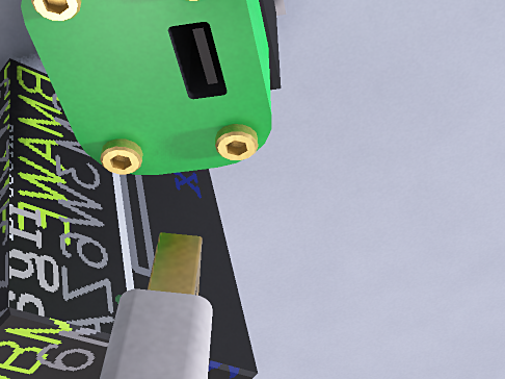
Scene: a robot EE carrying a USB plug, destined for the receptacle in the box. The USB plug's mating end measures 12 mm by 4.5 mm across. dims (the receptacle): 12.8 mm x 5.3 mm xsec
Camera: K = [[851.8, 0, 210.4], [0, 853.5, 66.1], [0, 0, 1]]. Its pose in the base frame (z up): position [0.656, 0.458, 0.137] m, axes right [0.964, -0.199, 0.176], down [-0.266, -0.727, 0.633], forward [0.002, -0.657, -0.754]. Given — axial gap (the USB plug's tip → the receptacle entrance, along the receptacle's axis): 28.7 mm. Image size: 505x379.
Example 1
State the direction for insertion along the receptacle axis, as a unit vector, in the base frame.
[0.20, 0.00, -0.98]

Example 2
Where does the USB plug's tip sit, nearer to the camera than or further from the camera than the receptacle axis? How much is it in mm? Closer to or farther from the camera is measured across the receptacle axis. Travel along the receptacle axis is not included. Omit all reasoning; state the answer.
5 mm further

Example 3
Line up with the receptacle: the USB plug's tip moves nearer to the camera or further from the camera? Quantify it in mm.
5 mm nearer

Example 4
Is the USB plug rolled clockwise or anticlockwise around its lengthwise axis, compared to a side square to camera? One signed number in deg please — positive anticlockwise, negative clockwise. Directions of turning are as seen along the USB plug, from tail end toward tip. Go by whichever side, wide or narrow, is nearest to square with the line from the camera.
+5

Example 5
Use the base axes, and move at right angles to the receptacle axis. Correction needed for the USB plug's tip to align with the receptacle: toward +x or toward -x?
+x

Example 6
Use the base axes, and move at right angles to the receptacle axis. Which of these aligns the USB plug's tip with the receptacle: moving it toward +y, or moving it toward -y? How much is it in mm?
5 mm +y

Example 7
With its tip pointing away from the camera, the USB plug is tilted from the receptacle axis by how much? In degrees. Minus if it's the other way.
+15

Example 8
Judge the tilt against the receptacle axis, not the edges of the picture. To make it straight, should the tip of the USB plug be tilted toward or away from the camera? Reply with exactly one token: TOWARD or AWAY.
TOWARD

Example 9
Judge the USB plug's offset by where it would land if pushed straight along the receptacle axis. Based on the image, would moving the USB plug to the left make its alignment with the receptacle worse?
Yes

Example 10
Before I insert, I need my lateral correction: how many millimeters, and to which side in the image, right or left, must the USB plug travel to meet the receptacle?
1 mm, right

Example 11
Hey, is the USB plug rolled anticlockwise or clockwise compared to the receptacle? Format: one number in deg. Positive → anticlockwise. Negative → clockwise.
-14

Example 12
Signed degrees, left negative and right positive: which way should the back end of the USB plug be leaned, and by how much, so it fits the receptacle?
+4°

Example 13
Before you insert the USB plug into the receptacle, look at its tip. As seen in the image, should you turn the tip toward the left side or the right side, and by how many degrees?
The left side, 4 degrees

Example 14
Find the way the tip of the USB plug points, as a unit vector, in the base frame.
[0.20, -0.27, -0.94]

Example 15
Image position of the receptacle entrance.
[198, 62]

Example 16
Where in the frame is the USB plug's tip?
[178, 277]

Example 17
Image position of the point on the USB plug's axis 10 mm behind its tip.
[166, 347]

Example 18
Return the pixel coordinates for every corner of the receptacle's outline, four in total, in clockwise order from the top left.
[166, 26], [208, 20], [228, 94], [189, 99]

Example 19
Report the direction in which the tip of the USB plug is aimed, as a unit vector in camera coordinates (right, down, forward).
[0.08, -0.45, 0.89]

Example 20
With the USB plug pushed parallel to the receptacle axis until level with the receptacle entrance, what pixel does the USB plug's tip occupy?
[188, 91]

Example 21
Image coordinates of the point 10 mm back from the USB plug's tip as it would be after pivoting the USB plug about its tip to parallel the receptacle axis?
[174, 364]

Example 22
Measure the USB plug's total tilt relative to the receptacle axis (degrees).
16
